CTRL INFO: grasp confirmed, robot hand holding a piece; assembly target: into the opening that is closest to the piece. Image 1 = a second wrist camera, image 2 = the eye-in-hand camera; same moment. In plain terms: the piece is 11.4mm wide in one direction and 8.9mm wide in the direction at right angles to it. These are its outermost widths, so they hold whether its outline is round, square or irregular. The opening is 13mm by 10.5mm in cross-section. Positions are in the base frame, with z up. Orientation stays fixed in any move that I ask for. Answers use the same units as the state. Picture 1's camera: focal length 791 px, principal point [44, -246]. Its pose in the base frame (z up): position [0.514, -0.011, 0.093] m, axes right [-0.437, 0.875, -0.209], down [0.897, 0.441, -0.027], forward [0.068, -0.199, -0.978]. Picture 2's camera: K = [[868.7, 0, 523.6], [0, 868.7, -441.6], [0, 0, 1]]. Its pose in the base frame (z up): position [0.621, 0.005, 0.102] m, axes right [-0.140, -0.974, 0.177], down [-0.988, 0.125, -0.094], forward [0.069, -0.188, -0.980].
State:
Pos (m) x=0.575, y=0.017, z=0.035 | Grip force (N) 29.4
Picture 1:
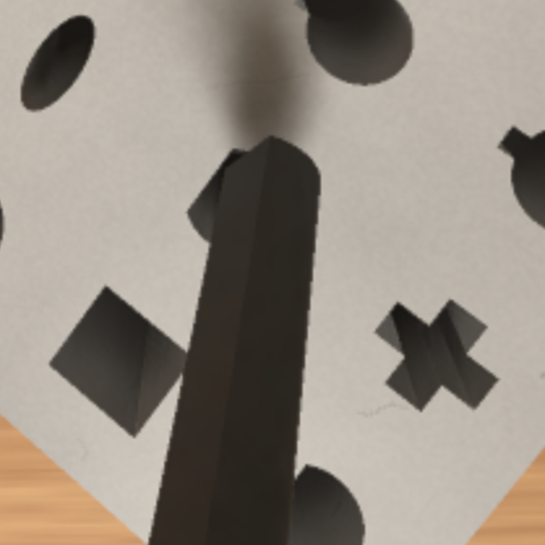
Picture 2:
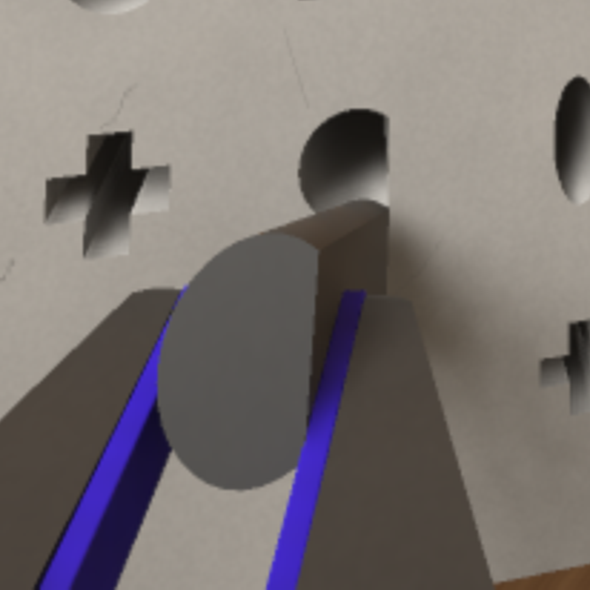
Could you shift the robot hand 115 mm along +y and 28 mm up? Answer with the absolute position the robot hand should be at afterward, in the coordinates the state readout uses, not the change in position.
x=0.575, y=0.132, z=0.063

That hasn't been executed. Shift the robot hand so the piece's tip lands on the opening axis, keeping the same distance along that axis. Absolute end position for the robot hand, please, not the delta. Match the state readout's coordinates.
x=0.583, y=0.017, z=0.035

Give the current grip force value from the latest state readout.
29.4 N
